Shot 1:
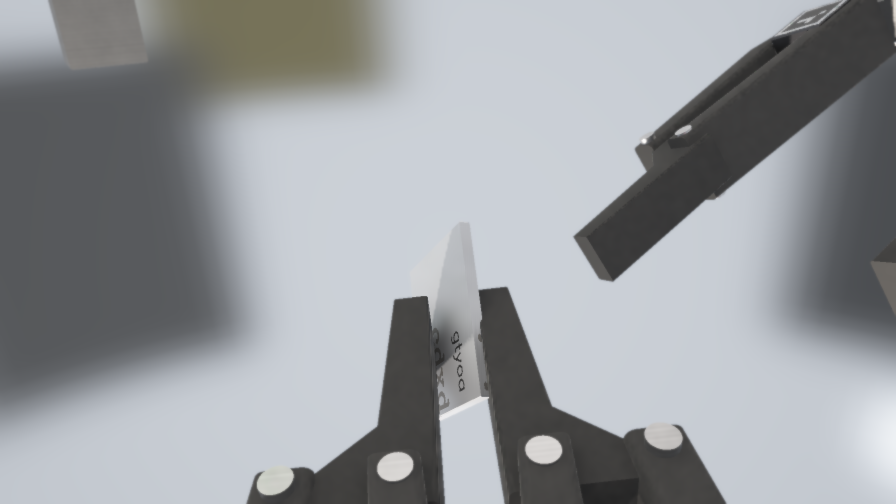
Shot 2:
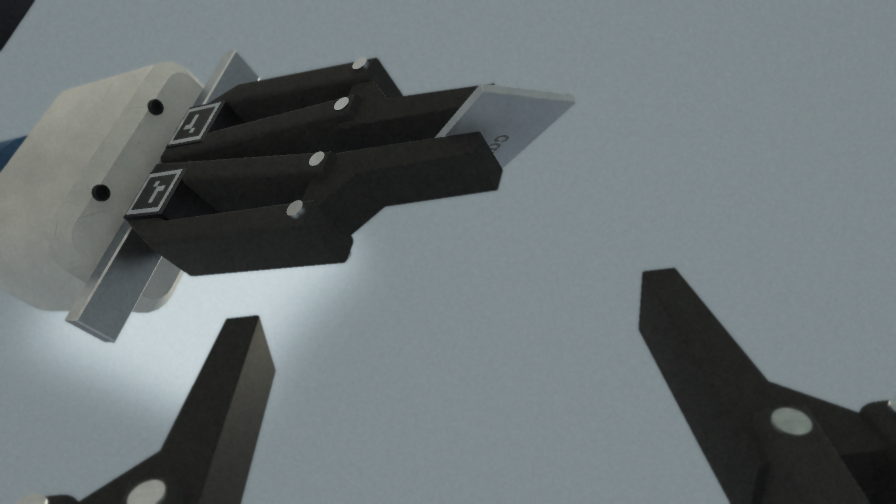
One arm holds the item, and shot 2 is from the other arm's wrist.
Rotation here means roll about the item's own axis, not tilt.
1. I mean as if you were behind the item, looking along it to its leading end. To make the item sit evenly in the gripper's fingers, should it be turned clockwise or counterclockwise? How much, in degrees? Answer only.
counterclockwise, 28 degrees
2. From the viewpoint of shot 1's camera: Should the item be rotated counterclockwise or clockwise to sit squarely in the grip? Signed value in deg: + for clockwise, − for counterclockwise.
-28
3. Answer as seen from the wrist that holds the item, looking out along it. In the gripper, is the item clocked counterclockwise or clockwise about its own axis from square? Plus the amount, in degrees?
clockwise, 28 degrees
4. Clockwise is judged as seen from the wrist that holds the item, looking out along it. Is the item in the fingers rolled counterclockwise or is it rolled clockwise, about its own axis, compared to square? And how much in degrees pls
clockwise, 28 degrees
